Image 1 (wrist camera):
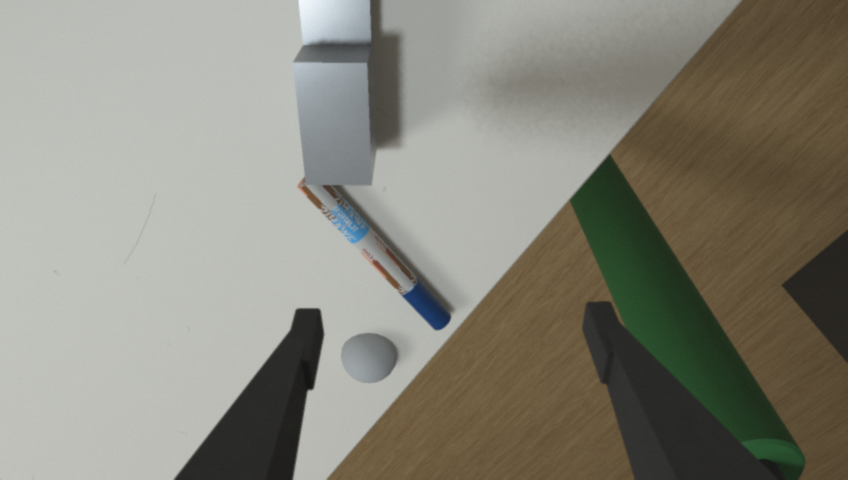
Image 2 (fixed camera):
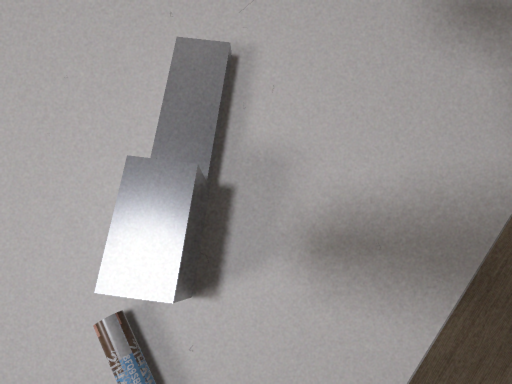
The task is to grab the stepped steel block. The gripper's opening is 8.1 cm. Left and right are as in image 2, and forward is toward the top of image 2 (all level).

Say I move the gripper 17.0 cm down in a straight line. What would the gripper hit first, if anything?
The stepped steel block
